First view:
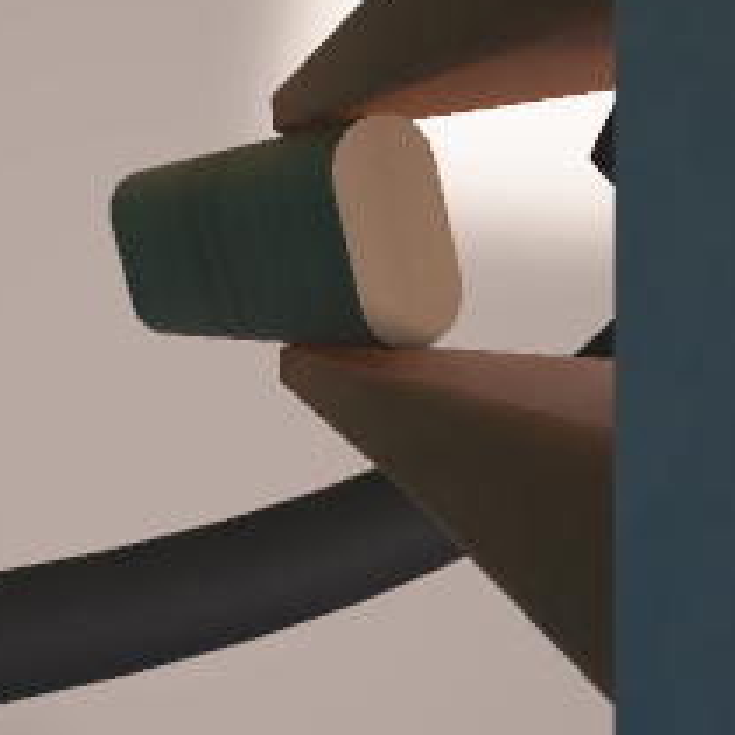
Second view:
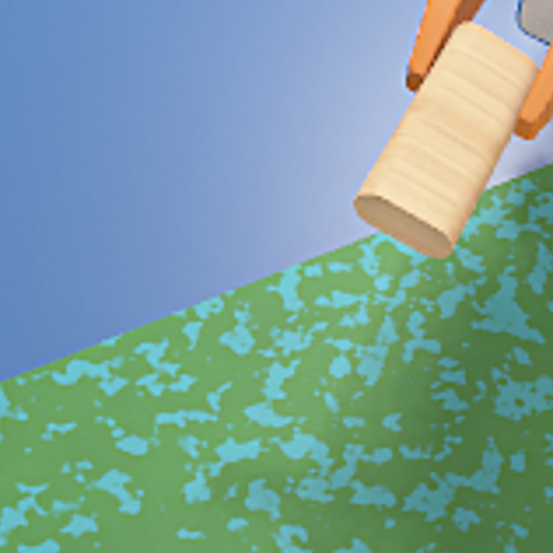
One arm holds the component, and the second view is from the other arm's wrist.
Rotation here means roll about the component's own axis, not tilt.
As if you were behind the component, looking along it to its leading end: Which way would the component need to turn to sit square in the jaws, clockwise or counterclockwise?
Clockwise

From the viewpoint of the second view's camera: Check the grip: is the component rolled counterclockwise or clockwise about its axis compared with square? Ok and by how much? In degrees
Clockwise, 12.5°
